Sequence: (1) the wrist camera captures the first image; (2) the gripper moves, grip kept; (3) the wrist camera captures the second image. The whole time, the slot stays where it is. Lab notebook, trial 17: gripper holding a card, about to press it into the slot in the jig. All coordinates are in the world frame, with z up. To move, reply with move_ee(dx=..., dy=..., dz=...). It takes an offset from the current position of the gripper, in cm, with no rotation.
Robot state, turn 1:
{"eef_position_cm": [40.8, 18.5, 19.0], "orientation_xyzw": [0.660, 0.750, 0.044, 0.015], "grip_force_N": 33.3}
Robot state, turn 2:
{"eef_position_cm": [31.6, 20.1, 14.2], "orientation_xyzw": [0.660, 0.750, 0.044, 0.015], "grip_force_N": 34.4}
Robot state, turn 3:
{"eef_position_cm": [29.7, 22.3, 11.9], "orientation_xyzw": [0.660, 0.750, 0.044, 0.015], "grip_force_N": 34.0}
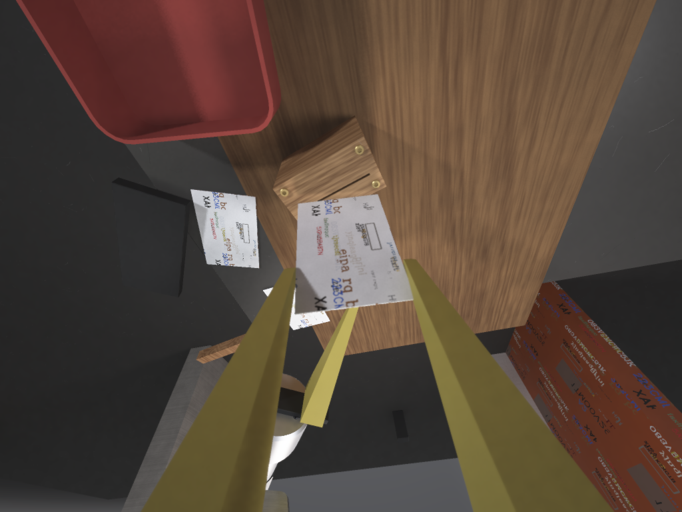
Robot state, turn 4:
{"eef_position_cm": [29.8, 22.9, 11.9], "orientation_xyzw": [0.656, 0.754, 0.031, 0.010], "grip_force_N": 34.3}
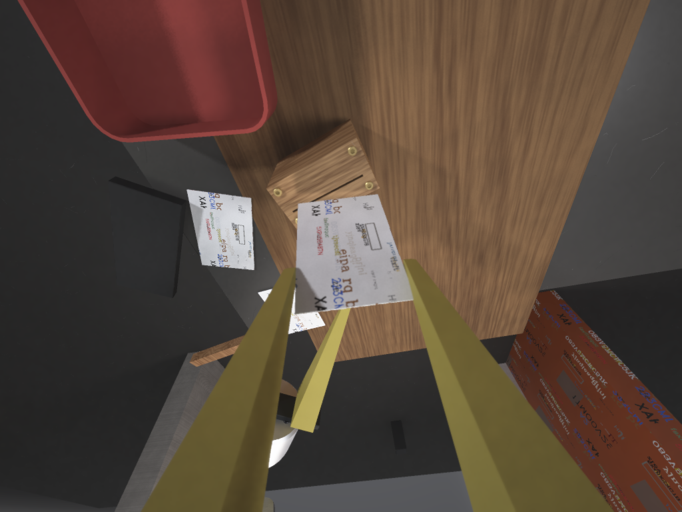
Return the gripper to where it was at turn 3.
move_ee(dx=-0.1, dy=-0.6, dz=0.0)
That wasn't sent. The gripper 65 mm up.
move_ee(dx=0.0, dy=0.0, dz=6.5)
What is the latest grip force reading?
34.3 N
